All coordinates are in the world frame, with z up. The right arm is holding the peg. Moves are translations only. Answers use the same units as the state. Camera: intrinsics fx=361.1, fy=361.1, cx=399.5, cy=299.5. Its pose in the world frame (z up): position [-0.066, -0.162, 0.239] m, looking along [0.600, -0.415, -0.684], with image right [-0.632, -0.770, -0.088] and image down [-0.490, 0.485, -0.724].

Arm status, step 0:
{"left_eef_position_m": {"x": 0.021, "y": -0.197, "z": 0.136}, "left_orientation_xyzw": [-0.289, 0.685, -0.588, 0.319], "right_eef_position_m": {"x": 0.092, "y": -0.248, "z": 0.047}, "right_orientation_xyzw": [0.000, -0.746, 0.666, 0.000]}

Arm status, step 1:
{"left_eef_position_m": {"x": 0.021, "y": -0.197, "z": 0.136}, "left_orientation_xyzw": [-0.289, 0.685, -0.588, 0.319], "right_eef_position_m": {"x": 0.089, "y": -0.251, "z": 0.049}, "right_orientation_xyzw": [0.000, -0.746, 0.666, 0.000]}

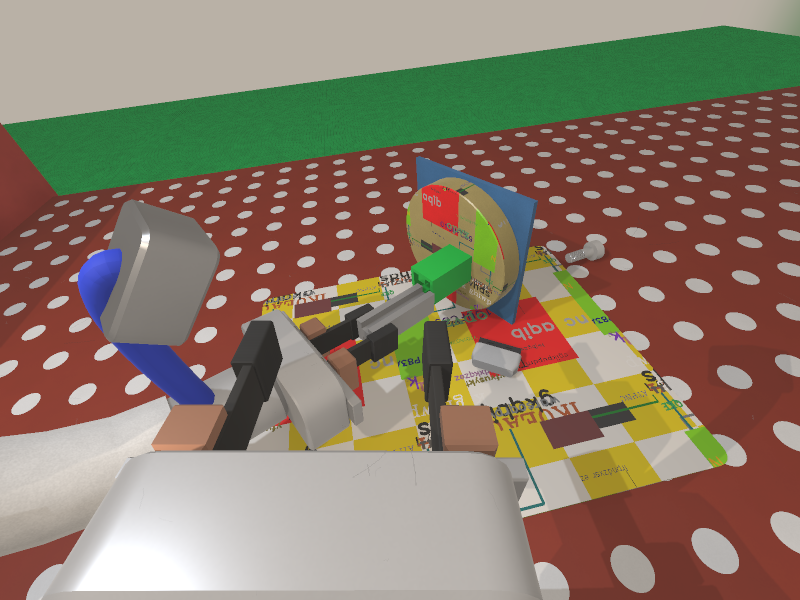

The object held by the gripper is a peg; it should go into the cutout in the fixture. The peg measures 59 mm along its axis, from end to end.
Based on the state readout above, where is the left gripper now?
{"x": 0.021, "y": -0.197, "z": 0.136}
